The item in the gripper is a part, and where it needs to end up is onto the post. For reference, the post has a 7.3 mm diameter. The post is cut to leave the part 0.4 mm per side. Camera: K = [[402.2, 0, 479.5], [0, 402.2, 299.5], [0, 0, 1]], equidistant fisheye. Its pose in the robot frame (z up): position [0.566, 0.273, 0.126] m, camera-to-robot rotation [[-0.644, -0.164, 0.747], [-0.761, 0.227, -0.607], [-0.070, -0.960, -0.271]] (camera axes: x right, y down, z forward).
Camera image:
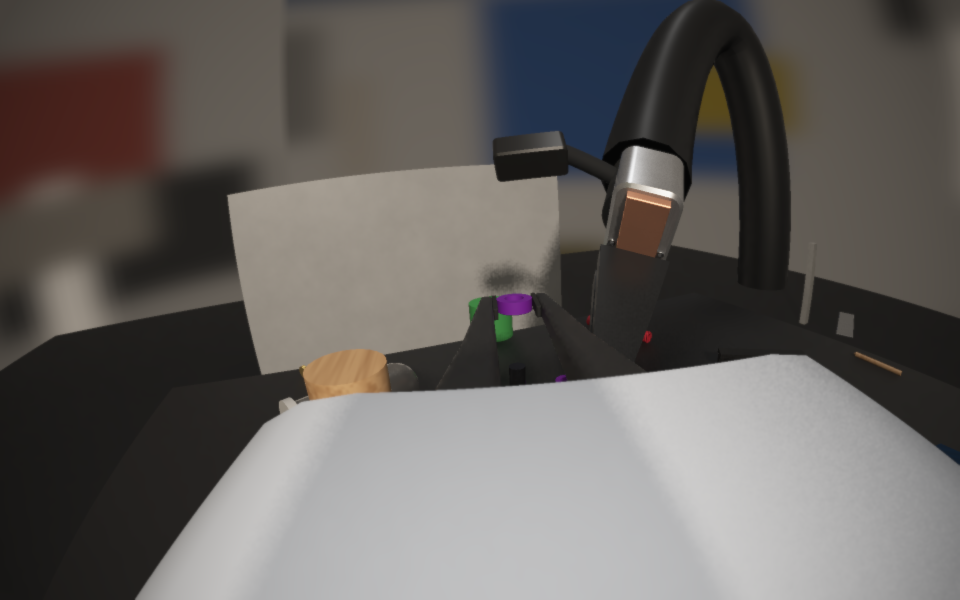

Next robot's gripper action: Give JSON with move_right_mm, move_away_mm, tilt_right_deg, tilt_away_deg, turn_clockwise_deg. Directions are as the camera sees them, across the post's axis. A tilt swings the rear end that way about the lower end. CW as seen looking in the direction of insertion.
{"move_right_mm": 0.0, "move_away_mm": 0.1, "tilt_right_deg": 0, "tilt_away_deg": -1, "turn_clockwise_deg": 0}
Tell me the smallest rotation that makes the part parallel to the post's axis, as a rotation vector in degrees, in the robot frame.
[0, 0, 0]
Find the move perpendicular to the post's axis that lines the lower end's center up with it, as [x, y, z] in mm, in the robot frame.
[0.1, -0.1, 0.0]
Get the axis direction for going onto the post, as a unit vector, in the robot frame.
[0.00, 0.00, -1.00]
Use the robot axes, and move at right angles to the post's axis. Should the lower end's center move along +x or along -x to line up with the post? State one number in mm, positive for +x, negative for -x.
0.1
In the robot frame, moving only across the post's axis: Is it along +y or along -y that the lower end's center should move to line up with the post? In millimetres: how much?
-y, 0.1 mm
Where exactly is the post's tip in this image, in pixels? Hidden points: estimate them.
[517, 366]
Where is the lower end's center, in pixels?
[514, 310]
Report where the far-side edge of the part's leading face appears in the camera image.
[514, 305]
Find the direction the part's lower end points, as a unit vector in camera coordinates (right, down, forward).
[0.07, 0.96, 0.26]
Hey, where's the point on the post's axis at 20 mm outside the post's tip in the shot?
[515, 323]
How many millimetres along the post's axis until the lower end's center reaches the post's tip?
26.0 mm
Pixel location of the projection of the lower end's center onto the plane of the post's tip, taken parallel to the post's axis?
[517, 366]
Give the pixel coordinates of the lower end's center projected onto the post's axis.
[514, 310]
